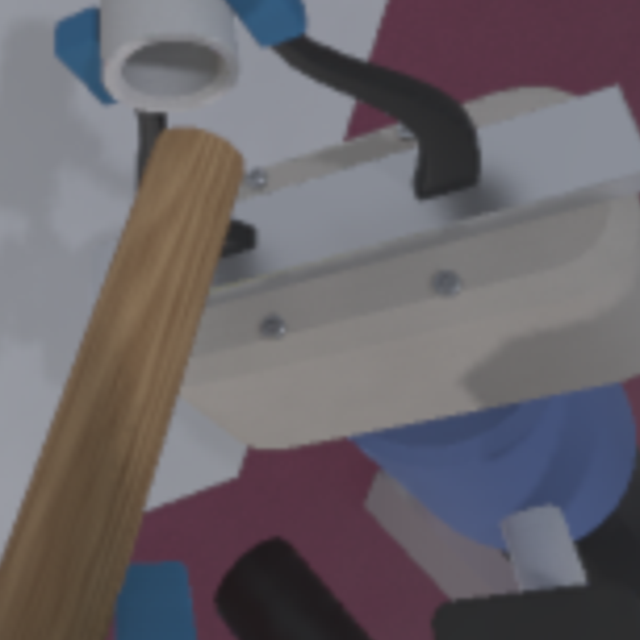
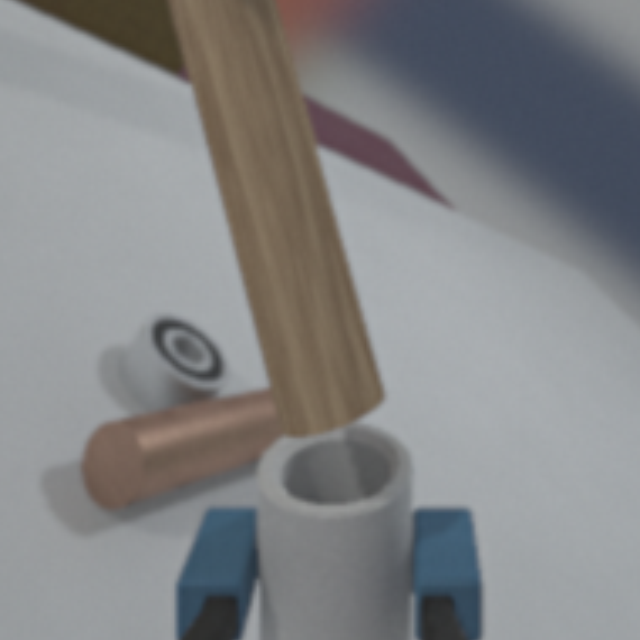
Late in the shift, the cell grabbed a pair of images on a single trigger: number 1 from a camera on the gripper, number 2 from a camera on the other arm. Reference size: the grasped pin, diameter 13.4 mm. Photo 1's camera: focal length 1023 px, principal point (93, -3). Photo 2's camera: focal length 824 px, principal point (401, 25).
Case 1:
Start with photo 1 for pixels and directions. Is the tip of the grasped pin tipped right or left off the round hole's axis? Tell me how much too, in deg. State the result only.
Right, 20°
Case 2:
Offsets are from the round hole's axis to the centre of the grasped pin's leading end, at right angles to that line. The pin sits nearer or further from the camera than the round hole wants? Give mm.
Further, 5.6 mm.
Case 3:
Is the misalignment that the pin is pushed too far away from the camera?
Yes
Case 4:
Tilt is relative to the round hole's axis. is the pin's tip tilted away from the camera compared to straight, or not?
yes
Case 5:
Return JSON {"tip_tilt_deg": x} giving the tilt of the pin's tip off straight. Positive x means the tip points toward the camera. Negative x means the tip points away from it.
{"tip_tilt_deg": -4}
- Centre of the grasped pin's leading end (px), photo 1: (199, 155)
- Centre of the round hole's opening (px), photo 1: (171, 75)
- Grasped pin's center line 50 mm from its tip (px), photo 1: (84, 503)
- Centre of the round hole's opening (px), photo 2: (336, 463)
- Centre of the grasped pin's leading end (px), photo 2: (334, 412)
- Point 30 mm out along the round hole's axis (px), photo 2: (334, 242)
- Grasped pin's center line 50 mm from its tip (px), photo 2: (230, 28)
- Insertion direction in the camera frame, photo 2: [0.00, 1.00, 0.08]
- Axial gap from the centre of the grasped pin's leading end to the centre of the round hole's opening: 1.07 cm
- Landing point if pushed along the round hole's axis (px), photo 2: (334, 494)
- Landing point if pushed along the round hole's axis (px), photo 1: (193, 95)
